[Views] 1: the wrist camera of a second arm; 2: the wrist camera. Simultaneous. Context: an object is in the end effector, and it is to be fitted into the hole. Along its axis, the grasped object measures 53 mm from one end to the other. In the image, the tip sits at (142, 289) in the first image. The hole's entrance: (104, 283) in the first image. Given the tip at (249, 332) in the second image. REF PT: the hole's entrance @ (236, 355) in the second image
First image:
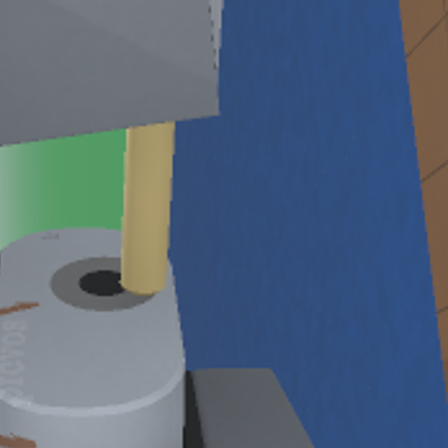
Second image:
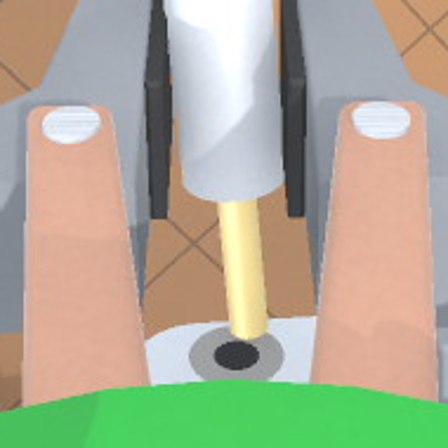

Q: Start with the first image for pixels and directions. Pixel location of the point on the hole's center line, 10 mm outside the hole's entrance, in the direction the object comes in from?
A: (104, 181)
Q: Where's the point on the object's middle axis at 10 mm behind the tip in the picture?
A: (147, 183)
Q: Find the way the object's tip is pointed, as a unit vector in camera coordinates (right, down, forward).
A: [-0.02, 0.92, 0.38]
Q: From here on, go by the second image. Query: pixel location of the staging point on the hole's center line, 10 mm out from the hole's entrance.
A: (234, 269)
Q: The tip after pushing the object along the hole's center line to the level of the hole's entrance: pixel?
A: (249, 334)
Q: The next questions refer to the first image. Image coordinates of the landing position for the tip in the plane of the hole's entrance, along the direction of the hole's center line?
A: (142, 291)
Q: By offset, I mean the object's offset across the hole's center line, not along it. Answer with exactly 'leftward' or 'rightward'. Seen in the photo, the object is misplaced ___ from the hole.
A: rightward
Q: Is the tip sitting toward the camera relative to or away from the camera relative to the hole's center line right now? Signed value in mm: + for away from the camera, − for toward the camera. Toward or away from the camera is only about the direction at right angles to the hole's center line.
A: -1.5
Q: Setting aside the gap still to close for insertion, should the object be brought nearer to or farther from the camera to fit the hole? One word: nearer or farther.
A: farther
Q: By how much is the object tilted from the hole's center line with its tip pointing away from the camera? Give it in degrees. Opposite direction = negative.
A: -4
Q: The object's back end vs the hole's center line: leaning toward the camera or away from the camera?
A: Away
